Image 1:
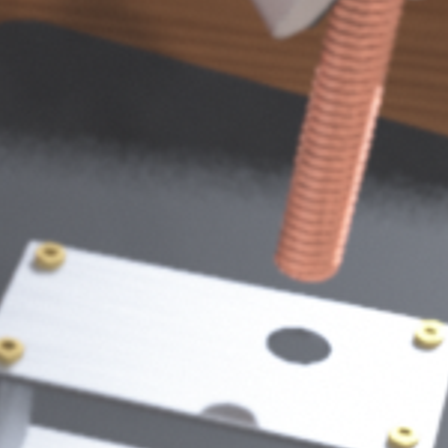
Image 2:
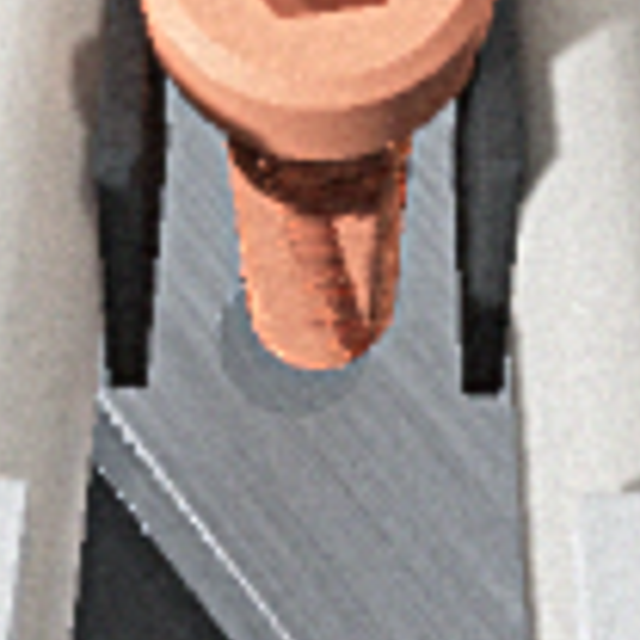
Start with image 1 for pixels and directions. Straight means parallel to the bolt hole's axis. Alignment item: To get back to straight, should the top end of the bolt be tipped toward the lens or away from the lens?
The top end should be tipped 2° toward the lens.
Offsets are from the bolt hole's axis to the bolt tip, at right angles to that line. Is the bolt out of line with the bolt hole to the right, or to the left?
left
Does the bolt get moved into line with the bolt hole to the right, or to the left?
right
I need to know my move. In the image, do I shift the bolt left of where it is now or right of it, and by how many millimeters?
Right of it, 1.9 mm
